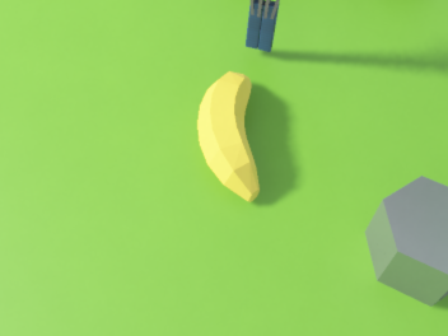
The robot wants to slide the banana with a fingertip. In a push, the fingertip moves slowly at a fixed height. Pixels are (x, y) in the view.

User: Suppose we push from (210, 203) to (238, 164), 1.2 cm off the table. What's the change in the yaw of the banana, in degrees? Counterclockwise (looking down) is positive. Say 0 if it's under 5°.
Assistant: 11
